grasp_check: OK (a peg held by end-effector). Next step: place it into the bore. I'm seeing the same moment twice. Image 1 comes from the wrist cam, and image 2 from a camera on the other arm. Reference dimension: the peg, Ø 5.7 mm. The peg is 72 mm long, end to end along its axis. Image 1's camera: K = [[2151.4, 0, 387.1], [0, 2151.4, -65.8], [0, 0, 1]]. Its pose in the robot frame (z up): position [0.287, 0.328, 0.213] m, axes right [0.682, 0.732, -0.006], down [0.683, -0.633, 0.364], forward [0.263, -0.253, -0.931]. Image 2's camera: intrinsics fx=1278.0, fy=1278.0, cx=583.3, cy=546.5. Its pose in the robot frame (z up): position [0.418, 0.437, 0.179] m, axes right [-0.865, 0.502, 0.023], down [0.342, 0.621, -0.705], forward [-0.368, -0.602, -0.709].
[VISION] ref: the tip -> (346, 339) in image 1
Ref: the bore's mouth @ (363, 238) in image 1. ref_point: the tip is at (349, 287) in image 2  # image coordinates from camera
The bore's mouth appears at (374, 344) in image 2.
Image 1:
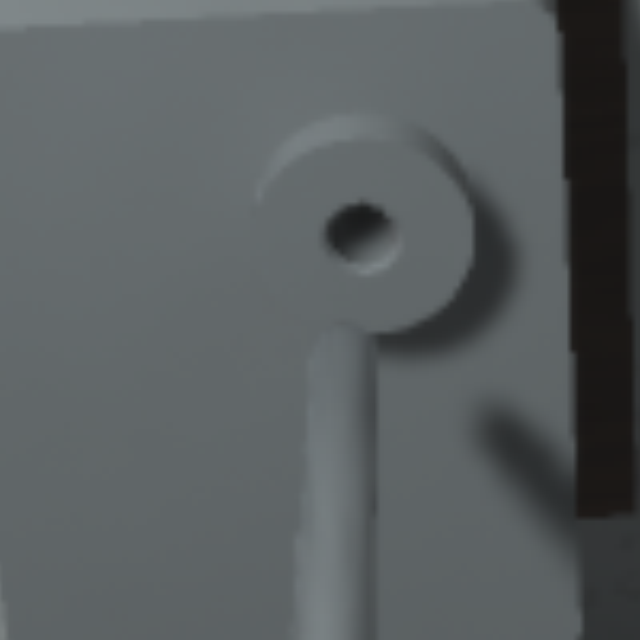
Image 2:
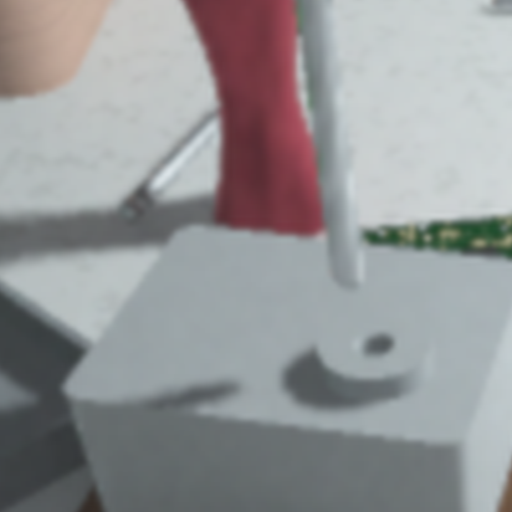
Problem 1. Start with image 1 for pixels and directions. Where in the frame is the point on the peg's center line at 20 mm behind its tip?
(340, 479)

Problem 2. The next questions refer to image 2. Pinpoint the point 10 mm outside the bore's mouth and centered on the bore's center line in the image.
(369, 296)

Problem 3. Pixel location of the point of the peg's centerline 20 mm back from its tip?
(336, 182)

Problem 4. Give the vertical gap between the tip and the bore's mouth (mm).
10.4

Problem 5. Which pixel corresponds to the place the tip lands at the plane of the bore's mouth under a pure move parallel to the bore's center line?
(355, 336)

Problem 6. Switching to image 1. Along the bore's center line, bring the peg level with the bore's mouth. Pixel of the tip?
(349, 277)

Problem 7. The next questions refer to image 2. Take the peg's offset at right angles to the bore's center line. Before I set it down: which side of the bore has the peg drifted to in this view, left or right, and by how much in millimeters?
Left, 3.2 millimeters

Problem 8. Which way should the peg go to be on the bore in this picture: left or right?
right

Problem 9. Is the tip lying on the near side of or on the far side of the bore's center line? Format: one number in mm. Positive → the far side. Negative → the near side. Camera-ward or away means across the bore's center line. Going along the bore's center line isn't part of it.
2.8

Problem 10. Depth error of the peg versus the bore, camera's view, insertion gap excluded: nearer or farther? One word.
farther
